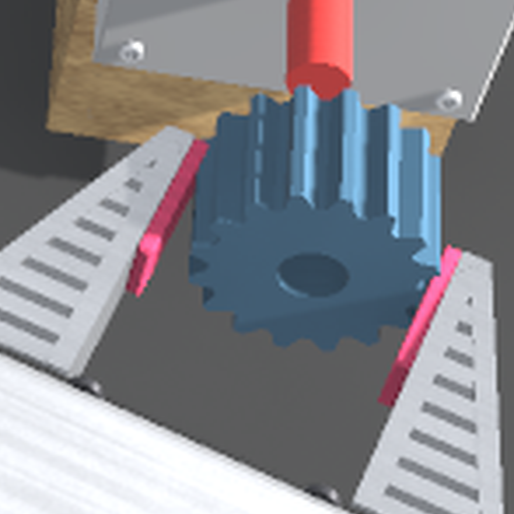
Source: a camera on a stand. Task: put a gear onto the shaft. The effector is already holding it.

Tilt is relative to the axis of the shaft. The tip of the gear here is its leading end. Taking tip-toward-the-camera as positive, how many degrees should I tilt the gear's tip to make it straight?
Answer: 2.1 degrees

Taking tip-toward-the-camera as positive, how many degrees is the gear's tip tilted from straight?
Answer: -2.1 degrees

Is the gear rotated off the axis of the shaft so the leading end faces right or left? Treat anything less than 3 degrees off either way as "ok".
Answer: ok

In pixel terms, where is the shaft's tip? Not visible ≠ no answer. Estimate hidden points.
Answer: (318, 83)

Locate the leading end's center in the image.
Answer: (317, 166)

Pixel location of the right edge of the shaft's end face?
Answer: (351, 83)

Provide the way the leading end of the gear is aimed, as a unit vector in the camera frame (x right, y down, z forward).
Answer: [0.18, -0.73, 0.66]

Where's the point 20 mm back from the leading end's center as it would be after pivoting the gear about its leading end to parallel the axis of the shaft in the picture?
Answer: (315, 275)

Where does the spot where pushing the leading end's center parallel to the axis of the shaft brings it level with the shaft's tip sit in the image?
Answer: (318, 83)
